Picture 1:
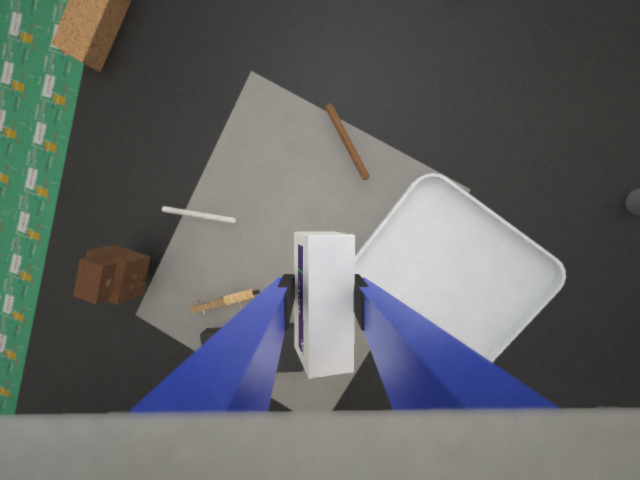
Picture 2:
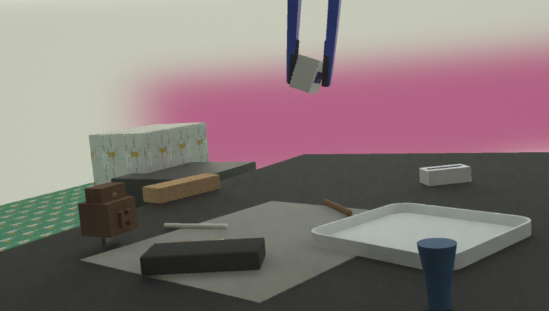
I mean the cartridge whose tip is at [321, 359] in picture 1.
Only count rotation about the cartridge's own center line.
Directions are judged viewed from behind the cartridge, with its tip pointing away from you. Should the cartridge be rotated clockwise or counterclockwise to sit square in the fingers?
Clockwise
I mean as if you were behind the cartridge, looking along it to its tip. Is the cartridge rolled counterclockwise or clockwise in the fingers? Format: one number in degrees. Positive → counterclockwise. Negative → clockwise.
14
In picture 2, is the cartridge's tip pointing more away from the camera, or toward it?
Toward
